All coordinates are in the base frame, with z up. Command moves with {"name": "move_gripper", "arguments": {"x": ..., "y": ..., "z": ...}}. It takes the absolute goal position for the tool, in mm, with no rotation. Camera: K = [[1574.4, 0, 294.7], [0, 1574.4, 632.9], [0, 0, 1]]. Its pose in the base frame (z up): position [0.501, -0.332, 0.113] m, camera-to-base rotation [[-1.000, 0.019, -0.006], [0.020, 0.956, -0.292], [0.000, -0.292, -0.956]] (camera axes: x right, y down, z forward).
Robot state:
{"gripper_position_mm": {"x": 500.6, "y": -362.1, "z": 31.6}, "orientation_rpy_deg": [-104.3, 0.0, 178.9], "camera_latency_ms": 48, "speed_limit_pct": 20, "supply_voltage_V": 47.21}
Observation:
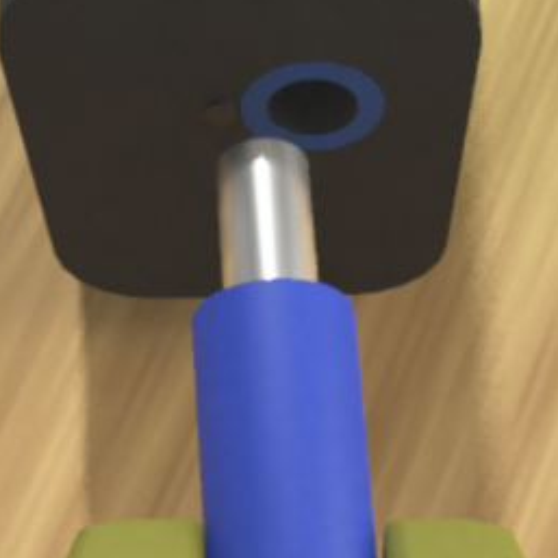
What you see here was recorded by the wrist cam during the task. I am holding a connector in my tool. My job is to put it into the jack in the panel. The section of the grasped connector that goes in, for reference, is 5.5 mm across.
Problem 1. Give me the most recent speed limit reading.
20%
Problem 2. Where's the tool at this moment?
{"x": 500.6, "y": -362.1, "z": 31.6}
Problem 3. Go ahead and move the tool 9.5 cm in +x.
{"name": "move_gripper", "arguments": {"x": 595.6, "y": -362.1, "z": 31.6}}
